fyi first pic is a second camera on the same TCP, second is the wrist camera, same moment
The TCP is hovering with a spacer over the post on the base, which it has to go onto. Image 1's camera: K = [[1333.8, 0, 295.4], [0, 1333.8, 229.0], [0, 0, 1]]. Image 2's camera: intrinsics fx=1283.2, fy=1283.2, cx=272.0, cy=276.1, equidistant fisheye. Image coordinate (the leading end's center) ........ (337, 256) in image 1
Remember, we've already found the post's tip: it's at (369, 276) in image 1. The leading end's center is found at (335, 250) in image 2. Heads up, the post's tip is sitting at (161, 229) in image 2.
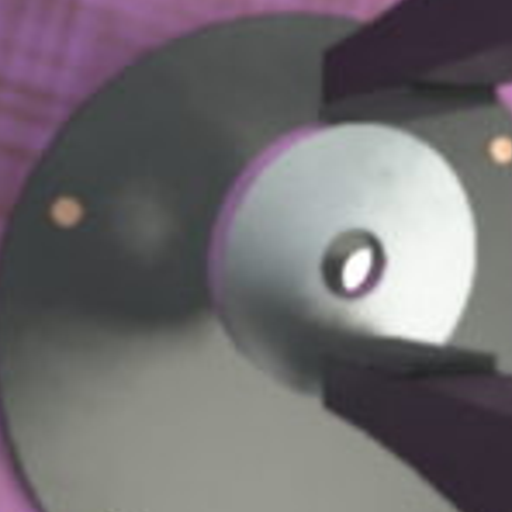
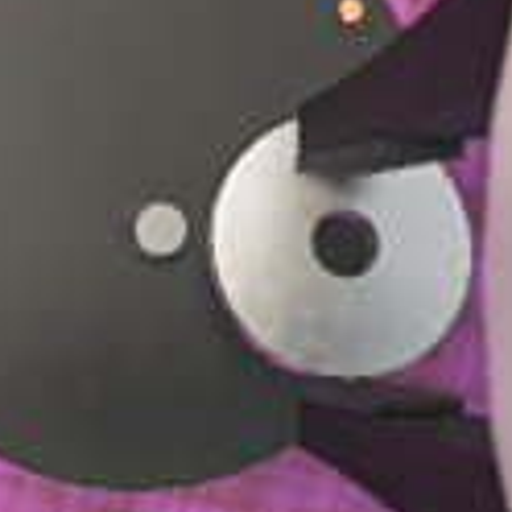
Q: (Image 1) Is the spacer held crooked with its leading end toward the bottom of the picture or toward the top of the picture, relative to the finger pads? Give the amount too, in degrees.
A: up, 10 deg
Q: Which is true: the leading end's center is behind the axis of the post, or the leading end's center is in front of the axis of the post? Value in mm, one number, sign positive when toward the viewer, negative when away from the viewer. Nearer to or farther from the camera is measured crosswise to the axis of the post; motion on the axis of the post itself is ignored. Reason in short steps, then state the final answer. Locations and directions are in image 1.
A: Image 1: leading end at (337, 256), post at (369, 276)
Image 2: leading end at (335, 250), post at (161, 229)
Let g be the gap along the axis, d the offset away from image 1's camera, and s the offset downward in image 1
s ≈ -3.4 mm
In image 1 it looks -4.1 mm out along the axis: 0.39 g + 0.92 d + 0.02 s = -4.1
In image 2 it looks 24.7 mm out along the axis: 0.24 g - 0.94 d - 0.23 s = 24.7
Solving: g = 31.0 mm, d = -17.5 mm
Final answer: 17.5
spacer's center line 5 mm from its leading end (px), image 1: (353, 264)
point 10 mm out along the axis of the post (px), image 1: (394, 273)
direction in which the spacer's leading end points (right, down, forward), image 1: [-0.41, -0.18, 0.89]
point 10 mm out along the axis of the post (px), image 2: (177, 231)
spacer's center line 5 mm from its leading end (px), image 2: (345, 243)
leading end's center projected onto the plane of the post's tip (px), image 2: (265, 240)
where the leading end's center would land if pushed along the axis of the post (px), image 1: (265, 267)
